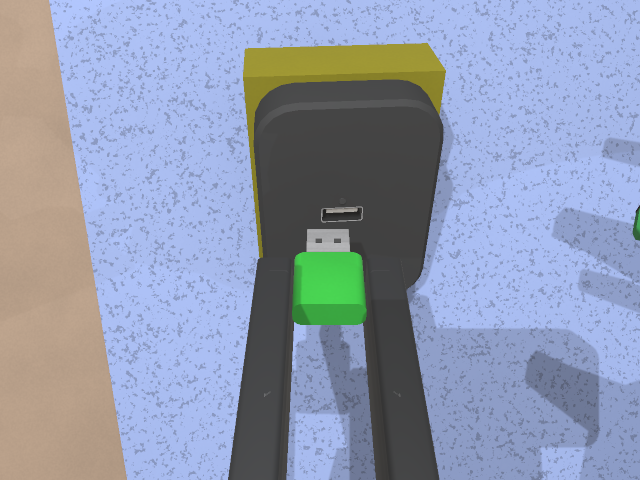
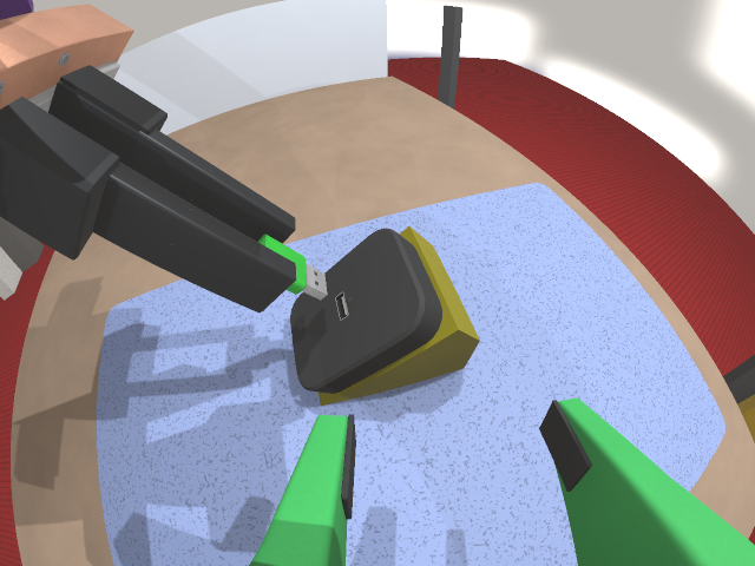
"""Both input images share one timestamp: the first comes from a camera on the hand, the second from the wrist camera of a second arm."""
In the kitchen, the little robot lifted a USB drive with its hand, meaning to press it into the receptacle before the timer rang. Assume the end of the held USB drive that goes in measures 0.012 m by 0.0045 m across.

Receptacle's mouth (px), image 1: (342,214)
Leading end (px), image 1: (327,234)
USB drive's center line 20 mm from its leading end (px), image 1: (328,281)
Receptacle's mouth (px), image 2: (341,306)
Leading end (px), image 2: (323,287)
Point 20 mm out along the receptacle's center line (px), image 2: (306,291)
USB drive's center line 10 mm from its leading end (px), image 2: (304,277)
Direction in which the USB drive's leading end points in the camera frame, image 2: [0.64, 0.40, 0.65]
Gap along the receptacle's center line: 10.9 mm
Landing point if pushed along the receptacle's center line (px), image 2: (341,294)
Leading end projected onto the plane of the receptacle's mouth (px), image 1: (324,212)
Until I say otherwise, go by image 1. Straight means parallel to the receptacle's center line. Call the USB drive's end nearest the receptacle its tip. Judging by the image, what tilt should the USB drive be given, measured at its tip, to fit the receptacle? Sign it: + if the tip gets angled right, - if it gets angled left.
-5°
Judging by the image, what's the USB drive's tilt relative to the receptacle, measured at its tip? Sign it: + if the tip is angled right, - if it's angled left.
5°
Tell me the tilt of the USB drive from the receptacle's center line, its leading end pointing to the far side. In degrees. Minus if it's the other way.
1
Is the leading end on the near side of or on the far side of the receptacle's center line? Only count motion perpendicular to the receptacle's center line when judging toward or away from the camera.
Near side
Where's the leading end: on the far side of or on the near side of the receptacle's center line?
Near side
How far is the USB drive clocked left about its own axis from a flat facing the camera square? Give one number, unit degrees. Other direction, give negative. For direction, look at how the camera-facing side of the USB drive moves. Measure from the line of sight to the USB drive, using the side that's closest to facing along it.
-1
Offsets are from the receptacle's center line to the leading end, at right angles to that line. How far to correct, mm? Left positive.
-5.2 mm
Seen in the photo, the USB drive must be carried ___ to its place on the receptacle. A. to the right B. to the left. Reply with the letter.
A
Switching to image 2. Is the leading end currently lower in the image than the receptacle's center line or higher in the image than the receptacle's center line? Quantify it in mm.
4.4 mm higher
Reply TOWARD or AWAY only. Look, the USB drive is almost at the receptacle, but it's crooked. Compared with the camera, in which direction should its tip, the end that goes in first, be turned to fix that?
AWAY
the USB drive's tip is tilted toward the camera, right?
yes
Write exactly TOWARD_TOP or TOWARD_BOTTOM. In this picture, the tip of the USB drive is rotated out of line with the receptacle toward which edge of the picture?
TOWARD_BOTTOM
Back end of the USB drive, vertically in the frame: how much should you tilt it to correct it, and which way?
3°, down
